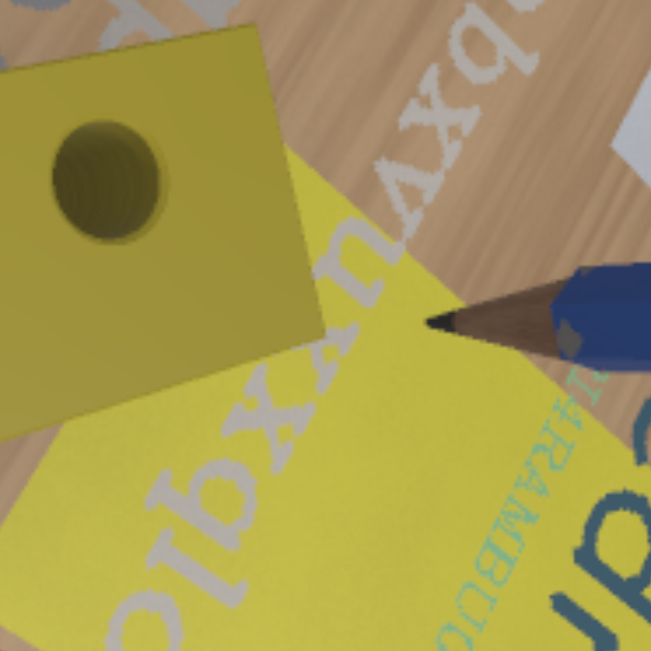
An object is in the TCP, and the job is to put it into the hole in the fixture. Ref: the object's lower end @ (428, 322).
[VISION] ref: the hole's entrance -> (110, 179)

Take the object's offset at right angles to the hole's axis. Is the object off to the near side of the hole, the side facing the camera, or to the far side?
far
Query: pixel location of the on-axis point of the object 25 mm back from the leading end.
(638, 318)
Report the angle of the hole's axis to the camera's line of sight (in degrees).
26 degrees
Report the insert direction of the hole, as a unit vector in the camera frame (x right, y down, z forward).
[-0.51, -0.01, 0.86]
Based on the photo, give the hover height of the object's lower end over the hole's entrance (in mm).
11 mm
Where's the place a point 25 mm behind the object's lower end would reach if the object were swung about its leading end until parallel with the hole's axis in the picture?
(637, 318)
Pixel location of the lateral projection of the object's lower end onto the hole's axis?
(171, 166)
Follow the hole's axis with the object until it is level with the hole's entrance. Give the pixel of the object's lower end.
(356, 323)
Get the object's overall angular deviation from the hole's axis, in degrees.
0 degrees
